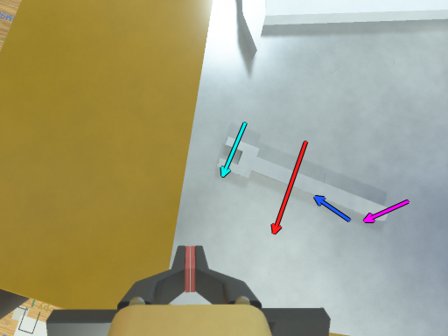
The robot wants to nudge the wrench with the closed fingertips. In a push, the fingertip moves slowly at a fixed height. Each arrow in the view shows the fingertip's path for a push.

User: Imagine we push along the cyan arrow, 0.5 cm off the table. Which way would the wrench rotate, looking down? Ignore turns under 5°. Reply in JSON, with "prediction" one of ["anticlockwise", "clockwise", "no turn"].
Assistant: {"prediction": "anticlockwise"}
